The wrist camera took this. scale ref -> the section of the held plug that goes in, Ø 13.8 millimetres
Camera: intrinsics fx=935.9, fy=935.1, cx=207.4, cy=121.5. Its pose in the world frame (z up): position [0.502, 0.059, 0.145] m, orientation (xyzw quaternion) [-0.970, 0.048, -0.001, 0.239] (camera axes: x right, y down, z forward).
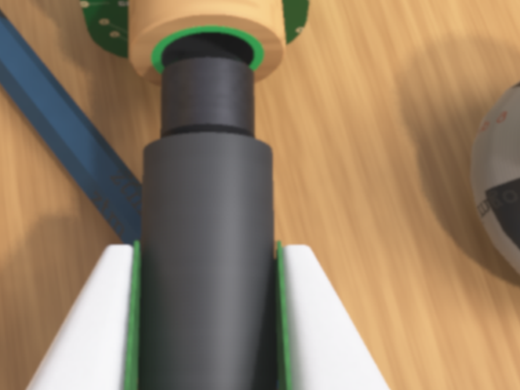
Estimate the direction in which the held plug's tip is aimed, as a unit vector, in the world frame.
[0.10, 0.98, 0.16]

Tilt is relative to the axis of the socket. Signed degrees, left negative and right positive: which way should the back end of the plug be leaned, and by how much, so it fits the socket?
+3°

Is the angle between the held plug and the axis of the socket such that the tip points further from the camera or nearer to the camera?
nearer

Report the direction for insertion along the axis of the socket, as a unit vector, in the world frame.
[0.05, 1.00, 0.00]

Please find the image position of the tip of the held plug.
(207, 62)

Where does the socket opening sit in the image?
(207, 57)

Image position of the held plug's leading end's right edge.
(240, 62)

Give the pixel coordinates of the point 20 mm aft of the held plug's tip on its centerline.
(207, 192)

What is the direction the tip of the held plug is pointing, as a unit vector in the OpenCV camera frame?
[0.00, -0.95, 0.32]

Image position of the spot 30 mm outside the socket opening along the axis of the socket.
(216, 247)

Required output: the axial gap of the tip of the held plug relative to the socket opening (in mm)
1

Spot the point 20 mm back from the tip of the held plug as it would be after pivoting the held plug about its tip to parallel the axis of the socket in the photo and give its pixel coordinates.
(213, 185)

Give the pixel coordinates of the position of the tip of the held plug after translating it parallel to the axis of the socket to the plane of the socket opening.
(207, 57)
